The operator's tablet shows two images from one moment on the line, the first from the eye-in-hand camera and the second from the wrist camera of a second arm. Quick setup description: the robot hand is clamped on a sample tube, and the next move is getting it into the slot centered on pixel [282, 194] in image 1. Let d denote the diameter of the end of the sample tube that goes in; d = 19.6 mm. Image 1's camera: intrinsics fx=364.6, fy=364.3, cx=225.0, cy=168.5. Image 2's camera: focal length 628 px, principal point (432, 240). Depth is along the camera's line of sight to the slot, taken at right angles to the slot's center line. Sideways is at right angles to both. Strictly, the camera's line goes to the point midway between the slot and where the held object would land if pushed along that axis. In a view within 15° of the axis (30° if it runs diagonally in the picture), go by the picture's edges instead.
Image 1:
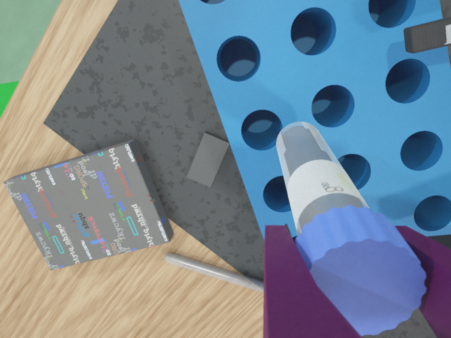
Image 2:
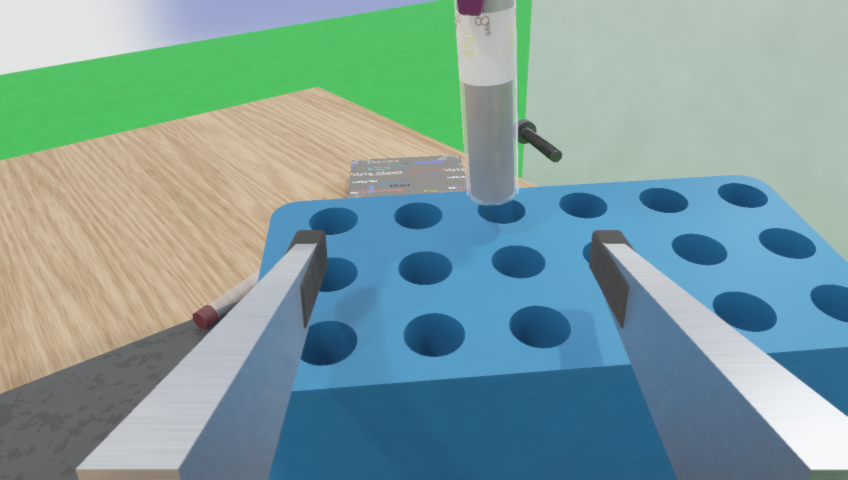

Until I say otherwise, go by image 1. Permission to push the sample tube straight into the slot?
No. Tilt the sample tube's back end 3 deg to the right and 4 deg nearer to the camera, pivoting on its tip. Move the sample tube 16.7 mm to the left and 26.2 mm further from the camera. Then guide it straight in.
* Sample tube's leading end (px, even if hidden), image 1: (298, 142)
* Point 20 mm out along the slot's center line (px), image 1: (288, 210)
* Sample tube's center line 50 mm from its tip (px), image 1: (320, 193)
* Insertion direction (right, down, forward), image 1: [0.03, -0.30, 0.95]
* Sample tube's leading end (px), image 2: (492, 193)
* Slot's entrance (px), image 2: (418, 215)
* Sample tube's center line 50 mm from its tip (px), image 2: (487, 65)
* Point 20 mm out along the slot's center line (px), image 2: (416, 173)
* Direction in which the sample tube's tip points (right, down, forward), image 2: [0.09, 0.83, 0.55]
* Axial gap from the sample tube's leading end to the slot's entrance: 16.8 mm
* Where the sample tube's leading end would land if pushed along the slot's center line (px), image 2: (490, 229)
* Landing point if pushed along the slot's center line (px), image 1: (292, 134)
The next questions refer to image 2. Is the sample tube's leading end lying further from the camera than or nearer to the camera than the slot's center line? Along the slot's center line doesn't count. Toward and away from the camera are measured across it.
Nearer
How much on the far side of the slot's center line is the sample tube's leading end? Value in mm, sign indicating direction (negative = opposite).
-9.8
